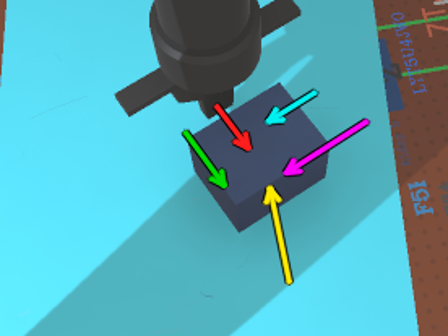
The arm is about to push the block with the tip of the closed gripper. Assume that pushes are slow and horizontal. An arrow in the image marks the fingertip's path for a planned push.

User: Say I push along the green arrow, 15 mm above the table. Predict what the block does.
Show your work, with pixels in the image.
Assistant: The push goes from [185, 132] to [224, 185].
In the image, it goes mostly down.
The center of mass is at [258, 158]. Projected to the push's height, it's at [259, 164].
The push's line passes left of the center of mass.
Pushing down, left of the center of mass, turns it counterclockwise.
Answer: It slides, and turns counterclockwise by about 25° (seen from above).
